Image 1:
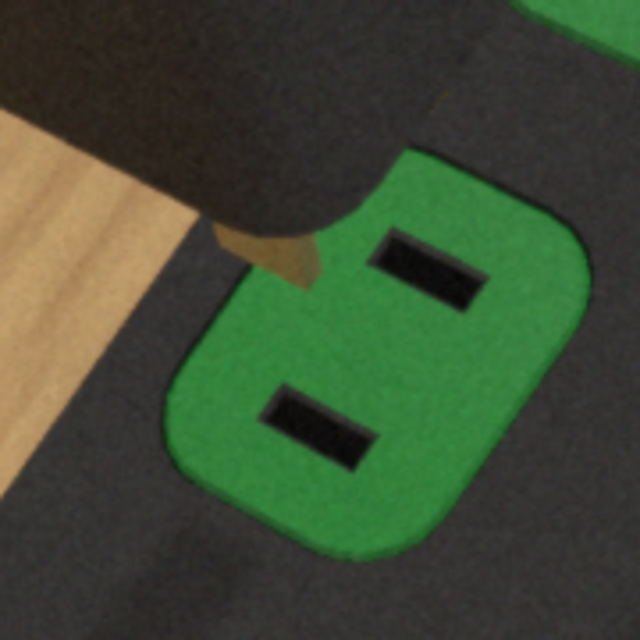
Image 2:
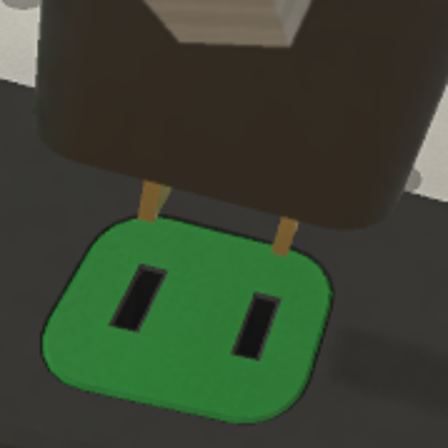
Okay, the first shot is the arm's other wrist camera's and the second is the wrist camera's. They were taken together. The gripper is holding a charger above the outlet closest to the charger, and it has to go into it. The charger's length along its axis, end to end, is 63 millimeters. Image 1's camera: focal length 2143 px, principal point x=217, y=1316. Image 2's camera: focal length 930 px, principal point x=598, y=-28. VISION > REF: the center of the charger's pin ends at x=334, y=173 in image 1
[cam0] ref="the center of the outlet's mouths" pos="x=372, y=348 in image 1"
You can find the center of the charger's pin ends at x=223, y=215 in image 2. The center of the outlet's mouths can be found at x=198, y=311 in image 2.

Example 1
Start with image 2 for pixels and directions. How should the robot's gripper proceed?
It's lined up and straight, so guide it straight in.
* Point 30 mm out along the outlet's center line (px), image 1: x=299, y=3
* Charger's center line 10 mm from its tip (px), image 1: x=307, y=46
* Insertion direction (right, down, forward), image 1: [0.20, 0.16, 0.97]
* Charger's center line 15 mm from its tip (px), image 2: x=249, y=113
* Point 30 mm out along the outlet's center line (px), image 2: x=245, y=128
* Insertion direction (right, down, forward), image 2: [-0.37, 0.76, 0.53]
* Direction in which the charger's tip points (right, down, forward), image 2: [-0.37, 0.76, 0.53]
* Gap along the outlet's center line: 17.0 mm
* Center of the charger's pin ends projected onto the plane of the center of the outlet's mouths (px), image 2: x=199, y=311
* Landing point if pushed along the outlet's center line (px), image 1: x=372, y=349
